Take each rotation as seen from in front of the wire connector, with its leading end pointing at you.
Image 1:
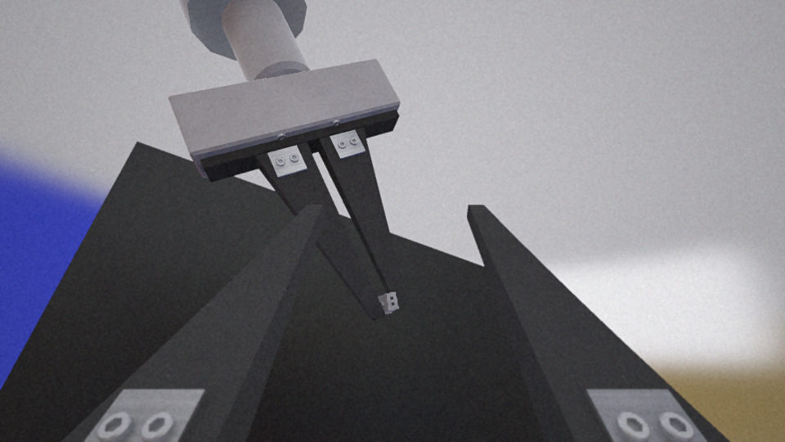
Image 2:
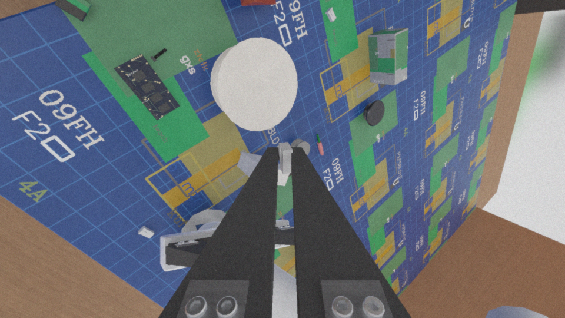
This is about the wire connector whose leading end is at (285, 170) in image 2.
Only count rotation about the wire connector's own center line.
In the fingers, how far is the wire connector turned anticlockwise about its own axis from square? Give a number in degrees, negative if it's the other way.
-15

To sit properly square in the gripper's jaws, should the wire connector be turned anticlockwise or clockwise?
Anticlockwise
